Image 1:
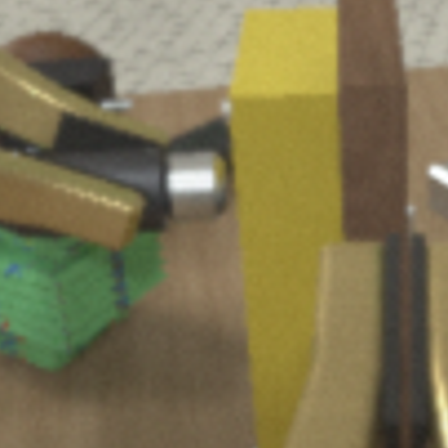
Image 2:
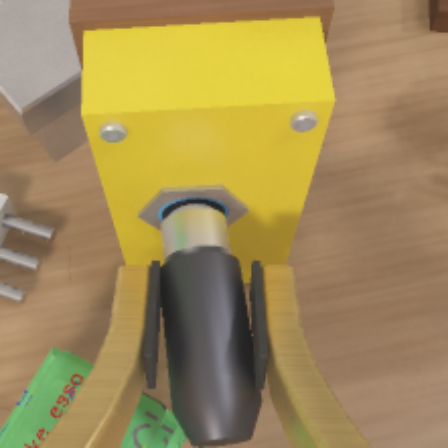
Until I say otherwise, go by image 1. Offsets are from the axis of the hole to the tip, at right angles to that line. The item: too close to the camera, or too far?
Too close
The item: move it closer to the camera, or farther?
Farther
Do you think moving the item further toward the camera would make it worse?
Yes
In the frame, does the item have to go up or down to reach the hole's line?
It has to go down in the frame.
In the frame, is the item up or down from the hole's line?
It's up from the line in the frame.
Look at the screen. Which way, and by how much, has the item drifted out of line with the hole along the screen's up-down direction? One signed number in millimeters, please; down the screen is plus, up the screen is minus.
-7.6 mm
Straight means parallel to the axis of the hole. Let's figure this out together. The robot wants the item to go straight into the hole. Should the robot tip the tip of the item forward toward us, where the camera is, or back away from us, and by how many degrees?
Forward toward us, 3 degrees.
